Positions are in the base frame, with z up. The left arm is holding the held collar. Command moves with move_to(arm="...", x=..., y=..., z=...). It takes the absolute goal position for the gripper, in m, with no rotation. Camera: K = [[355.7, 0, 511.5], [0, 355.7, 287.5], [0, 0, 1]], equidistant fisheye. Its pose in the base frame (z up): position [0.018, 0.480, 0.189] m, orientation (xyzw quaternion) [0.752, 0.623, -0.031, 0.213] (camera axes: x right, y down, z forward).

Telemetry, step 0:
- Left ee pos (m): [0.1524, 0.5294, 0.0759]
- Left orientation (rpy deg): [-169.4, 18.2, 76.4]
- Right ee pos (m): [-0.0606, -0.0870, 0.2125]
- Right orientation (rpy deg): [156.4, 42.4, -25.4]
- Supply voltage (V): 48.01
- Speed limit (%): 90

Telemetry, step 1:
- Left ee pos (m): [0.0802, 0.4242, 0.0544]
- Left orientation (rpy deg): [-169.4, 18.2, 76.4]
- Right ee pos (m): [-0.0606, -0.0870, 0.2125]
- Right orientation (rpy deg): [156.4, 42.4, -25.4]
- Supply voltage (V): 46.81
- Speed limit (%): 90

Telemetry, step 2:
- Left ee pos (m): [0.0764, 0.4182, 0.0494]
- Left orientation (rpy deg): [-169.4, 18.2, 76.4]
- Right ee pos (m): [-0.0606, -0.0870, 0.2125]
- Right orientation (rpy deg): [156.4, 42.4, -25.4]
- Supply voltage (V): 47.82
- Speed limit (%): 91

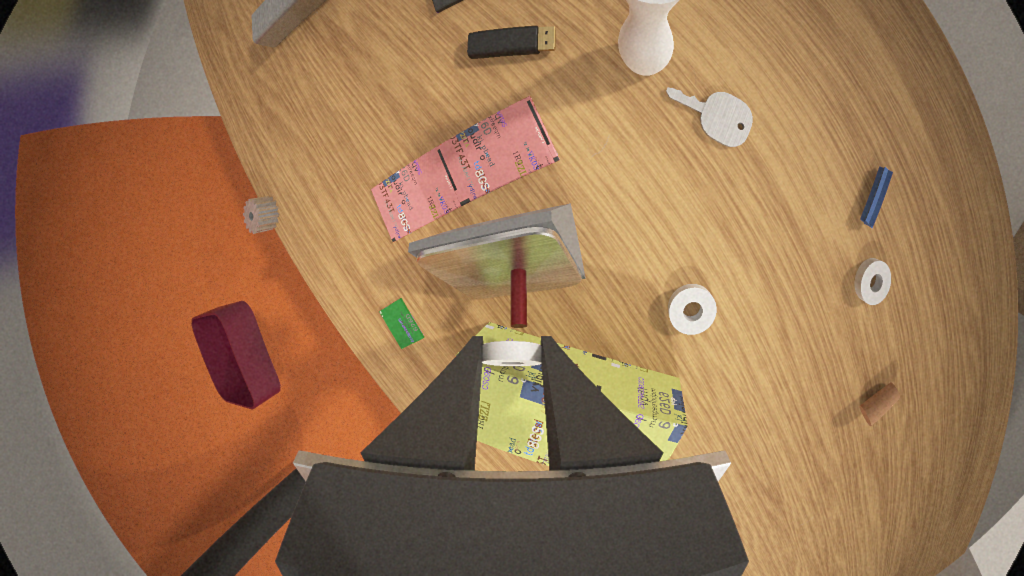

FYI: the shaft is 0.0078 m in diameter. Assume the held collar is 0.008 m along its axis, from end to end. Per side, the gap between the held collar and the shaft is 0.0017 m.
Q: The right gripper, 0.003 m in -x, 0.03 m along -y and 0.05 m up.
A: move_to(arm="right", x=-0.0636, y=-0.1170, z=0.2625)

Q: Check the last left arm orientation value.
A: [-169.4, 18.2, 76.4]
